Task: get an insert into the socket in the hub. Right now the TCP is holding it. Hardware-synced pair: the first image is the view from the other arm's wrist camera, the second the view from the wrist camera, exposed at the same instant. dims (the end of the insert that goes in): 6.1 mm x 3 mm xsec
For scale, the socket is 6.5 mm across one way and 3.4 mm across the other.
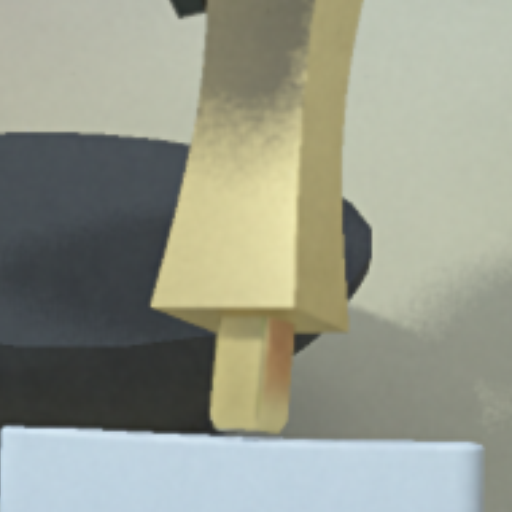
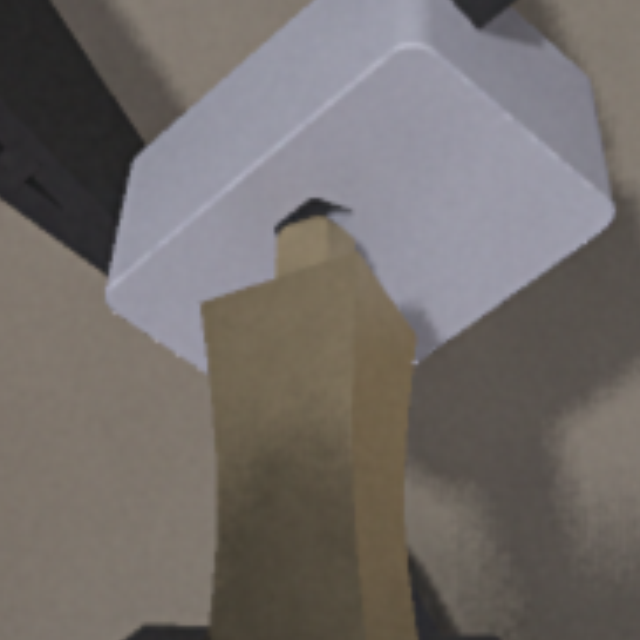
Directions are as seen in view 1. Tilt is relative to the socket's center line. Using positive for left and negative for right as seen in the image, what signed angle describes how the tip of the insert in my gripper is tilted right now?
3°

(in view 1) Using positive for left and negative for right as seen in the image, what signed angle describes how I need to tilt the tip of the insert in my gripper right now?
-3°

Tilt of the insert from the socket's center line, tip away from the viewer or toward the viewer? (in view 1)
Toward

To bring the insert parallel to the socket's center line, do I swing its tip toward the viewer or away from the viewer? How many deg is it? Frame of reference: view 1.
Away, 5°

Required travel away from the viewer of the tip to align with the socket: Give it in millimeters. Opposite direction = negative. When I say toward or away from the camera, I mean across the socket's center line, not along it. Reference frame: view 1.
0

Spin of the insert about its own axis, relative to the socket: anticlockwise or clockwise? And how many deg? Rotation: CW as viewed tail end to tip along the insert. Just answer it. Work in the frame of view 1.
Clockwise, 21°
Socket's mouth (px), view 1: (241, 439)
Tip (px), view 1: (242, 430)
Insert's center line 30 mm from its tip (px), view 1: (278, 54)
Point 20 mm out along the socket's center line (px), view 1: (250, 174)
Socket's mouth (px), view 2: (309, 225)
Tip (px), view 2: (309, 231)
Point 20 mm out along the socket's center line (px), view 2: (297, 432)
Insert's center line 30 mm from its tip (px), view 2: (314, 597)
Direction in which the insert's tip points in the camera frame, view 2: [-0.13, -0.64, 0.76]
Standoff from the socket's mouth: 1 mm
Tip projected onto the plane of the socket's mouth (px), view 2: (309, 225)
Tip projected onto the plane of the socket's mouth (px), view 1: (241, 439)

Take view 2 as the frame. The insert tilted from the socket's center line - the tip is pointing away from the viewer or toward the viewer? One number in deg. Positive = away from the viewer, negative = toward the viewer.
-5

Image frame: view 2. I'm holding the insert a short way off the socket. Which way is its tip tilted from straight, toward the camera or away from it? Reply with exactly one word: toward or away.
toward

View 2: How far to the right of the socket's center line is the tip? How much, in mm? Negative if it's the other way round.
0
